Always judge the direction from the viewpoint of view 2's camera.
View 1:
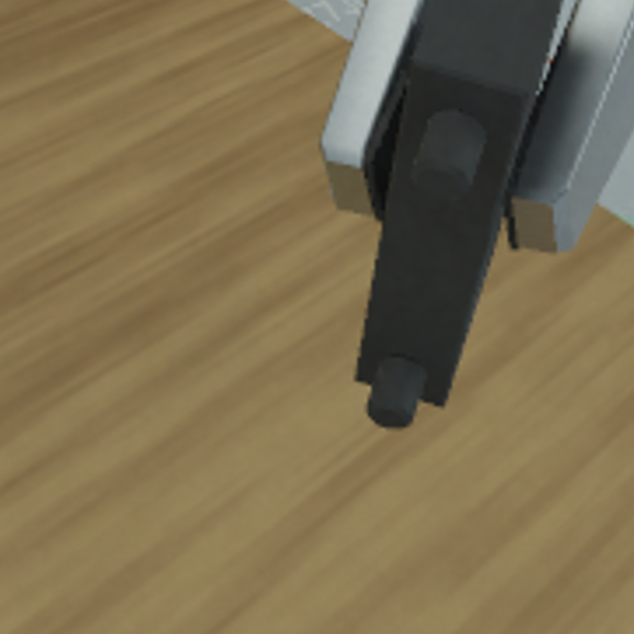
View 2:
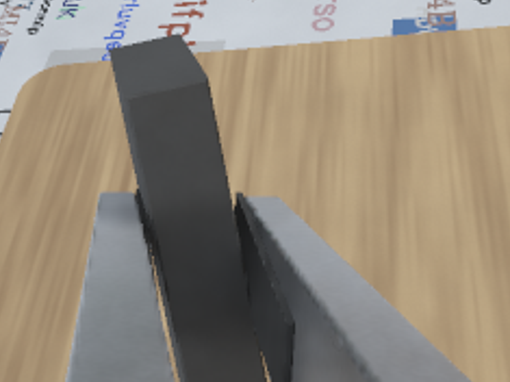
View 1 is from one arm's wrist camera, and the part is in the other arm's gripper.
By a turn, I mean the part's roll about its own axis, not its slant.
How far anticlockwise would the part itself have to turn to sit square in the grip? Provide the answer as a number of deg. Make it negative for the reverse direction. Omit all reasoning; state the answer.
-14

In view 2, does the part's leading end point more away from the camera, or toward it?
Away

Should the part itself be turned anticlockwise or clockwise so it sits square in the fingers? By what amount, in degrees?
Clockwise, 14 deg
